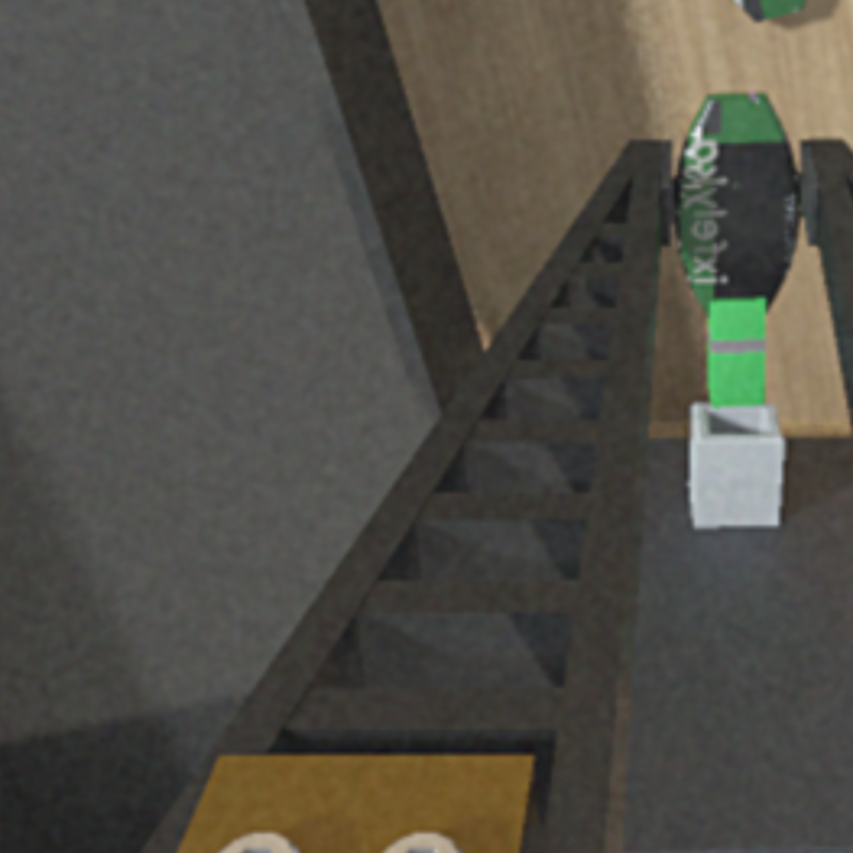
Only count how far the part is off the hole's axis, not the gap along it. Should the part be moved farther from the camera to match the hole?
No
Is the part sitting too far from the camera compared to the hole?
Yes
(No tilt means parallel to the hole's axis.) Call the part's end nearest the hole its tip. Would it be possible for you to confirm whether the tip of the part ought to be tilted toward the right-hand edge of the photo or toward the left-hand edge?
It ought to be tilted toward the left-hand edge.
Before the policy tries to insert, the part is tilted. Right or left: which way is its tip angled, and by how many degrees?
Right, 3 degrees
